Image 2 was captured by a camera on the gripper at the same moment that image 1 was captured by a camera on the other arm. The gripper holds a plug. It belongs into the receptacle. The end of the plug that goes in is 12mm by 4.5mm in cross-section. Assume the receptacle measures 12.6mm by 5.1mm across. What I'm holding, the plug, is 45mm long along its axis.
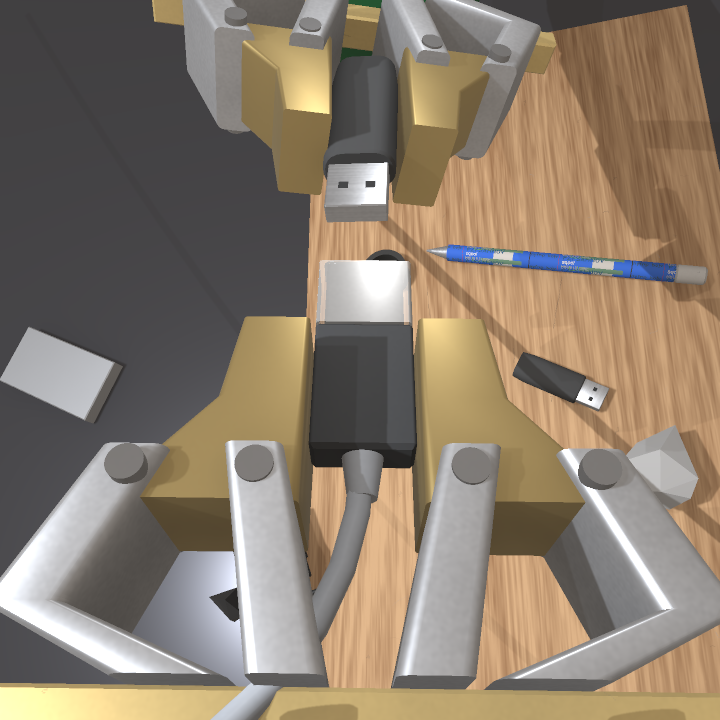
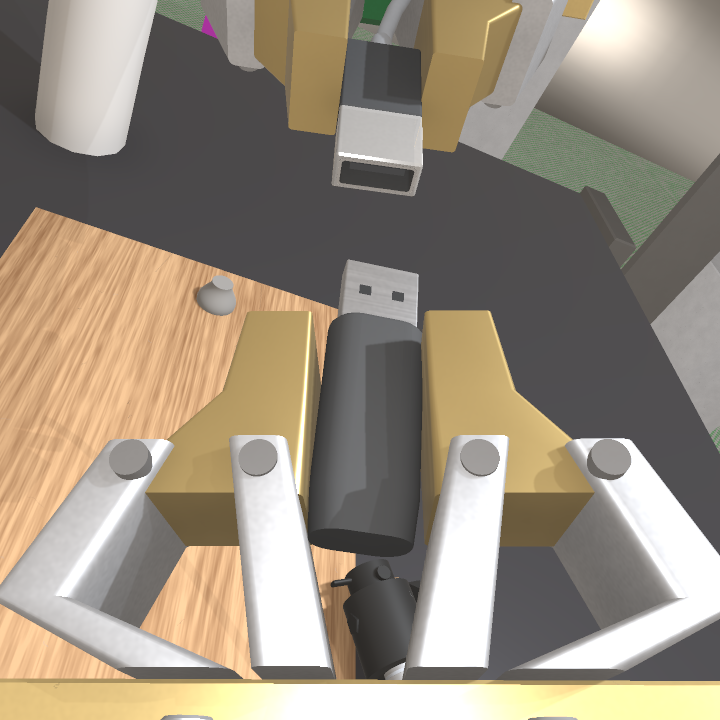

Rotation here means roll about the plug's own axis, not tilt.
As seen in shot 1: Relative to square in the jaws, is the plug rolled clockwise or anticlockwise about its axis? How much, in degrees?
Anticlockwise, 13 deg
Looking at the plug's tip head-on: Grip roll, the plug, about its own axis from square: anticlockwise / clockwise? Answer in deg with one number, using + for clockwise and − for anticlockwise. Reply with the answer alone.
-13
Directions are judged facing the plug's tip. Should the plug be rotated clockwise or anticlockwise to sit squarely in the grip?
Clockwise
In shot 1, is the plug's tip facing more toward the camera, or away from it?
Toward
